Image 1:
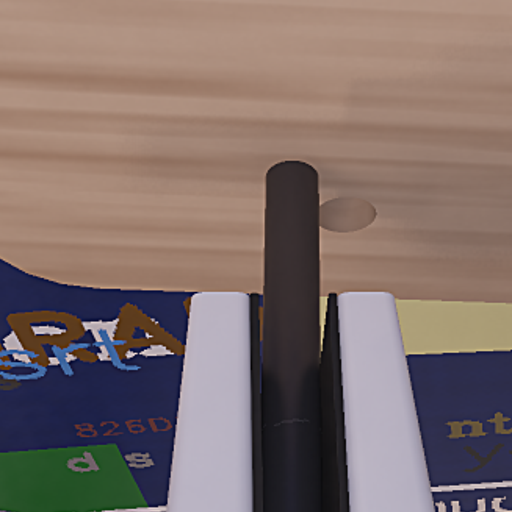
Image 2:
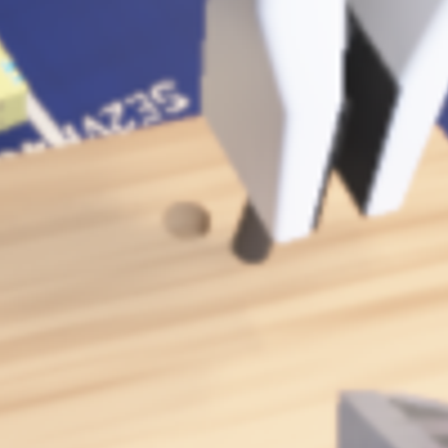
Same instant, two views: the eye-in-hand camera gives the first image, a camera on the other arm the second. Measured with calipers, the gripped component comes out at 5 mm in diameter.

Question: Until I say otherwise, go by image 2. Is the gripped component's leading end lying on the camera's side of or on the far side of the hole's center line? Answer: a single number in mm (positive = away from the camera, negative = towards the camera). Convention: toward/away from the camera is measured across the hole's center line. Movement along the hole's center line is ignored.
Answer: -3

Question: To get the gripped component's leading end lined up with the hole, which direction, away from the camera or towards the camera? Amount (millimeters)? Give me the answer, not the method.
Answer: Away, 3 mm

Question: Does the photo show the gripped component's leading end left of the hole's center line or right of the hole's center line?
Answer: Right

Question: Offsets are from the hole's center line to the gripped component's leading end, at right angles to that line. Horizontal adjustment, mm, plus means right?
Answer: -8 mm
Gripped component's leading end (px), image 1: [292, 178]
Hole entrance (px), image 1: [345, 215]
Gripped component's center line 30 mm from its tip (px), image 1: [290, 459]
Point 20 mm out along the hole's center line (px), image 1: [357, 397]
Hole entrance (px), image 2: [186, 220]
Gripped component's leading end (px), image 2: [250, 247]
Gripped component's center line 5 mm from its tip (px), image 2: [258, 224]
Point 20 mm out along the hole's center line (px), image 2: [206, 113]
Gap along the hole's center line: 0 mm
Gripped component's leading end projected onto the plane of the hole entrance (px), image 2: [250, 249]
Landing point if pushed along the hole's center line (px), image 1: [292, 174]

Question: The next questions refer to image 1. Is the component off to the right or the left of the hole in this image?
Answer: The left
